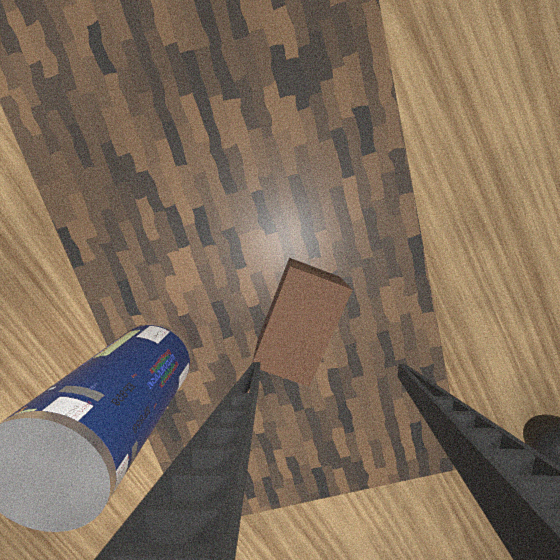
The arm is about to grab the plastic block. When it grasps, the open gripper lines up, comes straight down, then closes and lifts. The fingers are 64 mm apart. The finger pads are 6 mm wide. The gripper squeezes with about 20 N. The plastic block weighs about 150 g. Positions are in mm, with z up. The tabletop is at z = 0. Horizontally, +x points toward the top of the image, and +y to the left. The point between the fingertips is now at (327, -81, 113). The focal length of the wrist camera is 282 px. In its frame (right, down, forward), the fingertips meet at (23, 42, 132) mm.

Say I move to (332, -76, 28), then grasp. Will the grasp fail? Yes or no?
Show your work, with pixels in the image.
Open fingertips: (263, 303) and (347, 304)
Their height above the table: 28 mm
Way in: clear.
The fingers overlap it by 18 mm from their tips.
Width at the pads: 51 mm
Once gripped, the pads press on it about 20° from head-on.
Weight: about 150 g
Center of mass: (298, 318), 13 mm horizontally from the middle of where it's gripped
The pads can hold that.
Answer: No

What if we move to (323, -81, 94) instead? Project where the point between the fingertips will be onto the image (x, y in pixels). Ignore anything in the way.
(323, 357)

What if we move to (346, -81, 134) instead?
(339, 351)
